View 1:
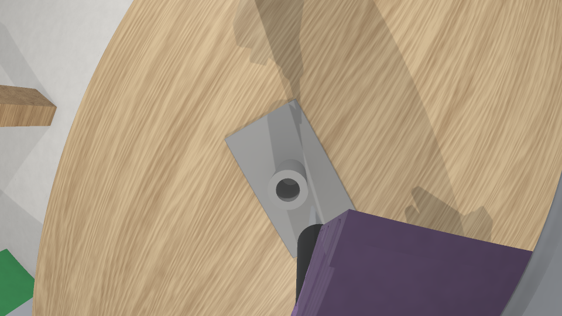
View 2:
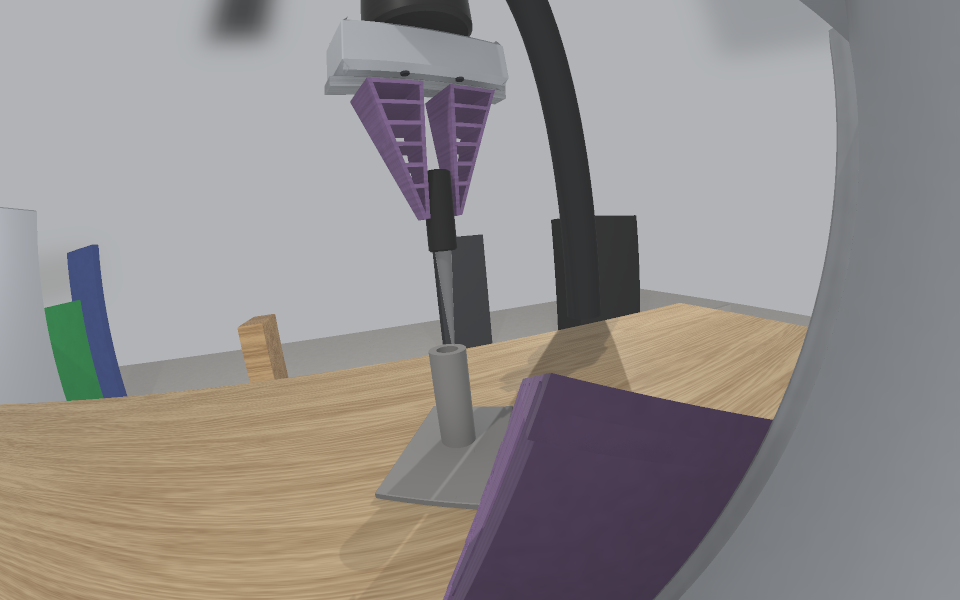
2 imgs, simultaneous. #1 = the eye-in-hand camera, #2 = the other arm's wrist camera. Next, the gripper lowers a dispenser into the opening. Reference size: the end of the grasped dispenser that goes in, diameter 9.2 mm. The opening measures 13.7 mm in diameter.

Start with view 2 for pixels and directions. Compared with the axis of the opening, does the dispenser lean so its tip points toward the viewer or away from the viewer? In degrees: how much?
0°

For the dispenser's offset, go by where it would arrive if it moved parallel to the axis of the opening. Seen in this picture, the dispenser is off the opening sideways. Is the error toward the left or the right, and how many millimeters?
Toward the right, 3.8 mm

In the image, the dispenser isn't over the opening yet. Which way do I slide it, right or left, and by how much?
Left, 3.8 mm

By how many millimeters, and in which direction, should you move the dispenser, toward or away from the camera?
15.6 mm away from the camera

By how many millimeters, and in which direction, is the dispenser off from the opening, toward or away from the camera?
15.6 mm toward the camera
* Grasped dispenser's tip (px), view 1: [312, 207]
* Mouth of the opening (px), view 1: [287, 190]
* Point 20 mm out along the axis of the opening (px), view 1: [286, 198]
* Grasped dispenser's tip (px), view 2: [453, 344]
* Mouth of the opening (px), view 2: [447, 349]
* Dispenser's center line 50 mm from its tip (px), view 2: [443, 256]
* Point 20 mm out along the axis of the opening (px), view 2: [443, 317]
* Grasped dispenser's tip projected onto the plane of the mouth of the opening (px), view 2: [454, 356]
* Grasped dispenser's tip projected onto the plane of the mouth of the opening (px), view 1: [312, 204]
